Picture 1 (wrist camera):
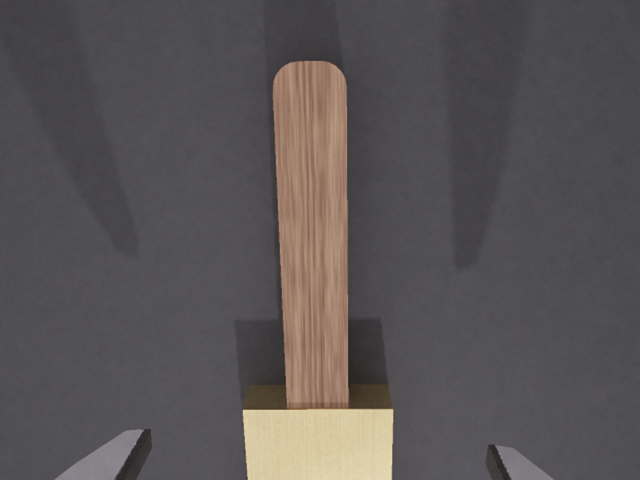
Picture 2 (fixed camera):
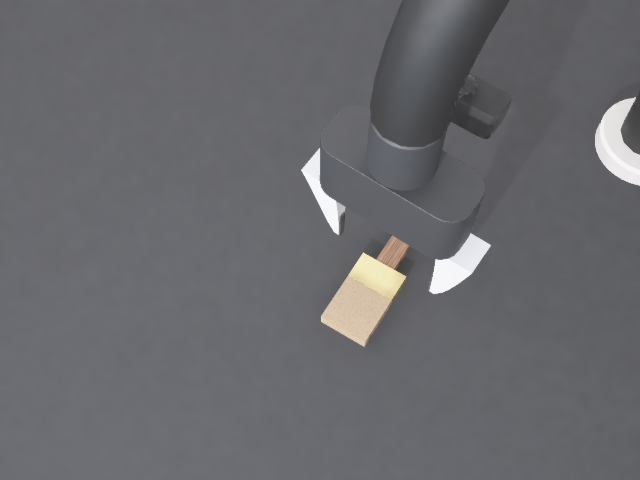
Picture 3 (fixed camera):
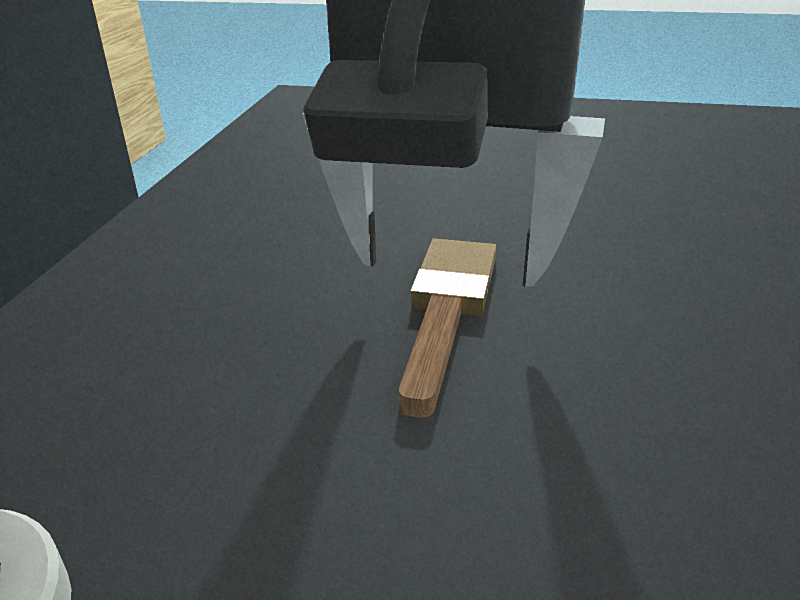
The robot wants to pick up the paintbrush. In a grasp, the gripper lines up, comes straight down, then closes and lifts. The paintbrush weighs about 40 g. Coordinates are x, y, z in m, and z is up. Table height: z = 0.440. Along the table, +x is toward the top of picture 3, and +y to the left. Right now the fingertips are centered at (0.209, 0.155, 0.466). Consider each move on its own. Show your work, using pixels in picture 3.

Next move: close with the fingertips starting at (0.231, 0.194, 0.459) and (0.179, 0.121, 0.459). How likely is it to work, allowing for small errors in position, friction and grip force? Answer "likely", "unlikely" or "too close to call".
Open fingertips: (382, 265) and (510, 309)
Their height above the table: 0.019 m
Way in: clear.
Between the pads: nothing. They close 0.006 m short of it.
Answer: unlikely

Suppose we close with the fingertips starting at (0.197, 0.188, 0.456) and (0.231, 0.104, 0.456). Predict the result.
Open fingertips: (392, 298) and (525, 267)
Their height above the table: 0.016 m
Way in: clear.
Between the pads: nothing. They close 0.003 m short of it.
Answer: The fingers miss it, and close on air.

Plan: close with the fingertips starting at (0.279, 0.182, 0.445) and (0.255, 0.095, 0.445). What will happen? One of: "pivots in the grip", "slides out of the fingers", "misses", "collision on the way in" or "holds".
Open fingertips: (401, 248) and (531, 263)
Their height above the table: 0.005 m
Way in: clear.
The fingers overlap it by 0.007 m from their tips.
Width at the pads: 0.043 m
Once gripped, the pads press on it head-on.
Weight: about 40 g
Center of mass: (447, 301), 0.060 m horizontally from the middle of where it's gripped
The pads can hold that.
Answer: holds

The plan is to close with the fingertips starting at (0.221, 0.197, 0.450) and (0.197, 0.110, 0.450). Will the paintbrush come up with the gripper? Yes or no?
Open fingertips: (377, 286) and (522, 305)
Their height above the table: 0.010 m
Way in: clear.
The fingers overlap it by 0.003 m from their tips.
Width at the pads: 0.043 m
Once gripped, the pads press on it head-on.
Weight: about 40 g
Center of mass: (447, 301), 0.001 m horizontally from the middle of where it's gripped
The pads can hold that.
Answer: Yes

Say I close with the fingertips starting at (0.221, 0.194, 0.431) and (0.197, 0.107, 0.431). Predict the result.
Open fingertips: (383, 311) and (526, 331)
Their height above the table: -0.009 m
Way in: a finger hits the table at (380, 303).
Answer: A finger hits the table on the way in.

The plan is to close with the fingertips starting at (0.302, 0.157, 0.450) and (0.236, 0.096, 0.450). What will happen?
Open fingertips: (437, 226) and (536, 272)
Their height above the table: 0.010 m
Way in: clear.
The fingers overlap it by 0.002 m from their tips.
They meet a corner or a slope.
That's too steep for friction to hold.
Answer: It slips out as the fingers close.
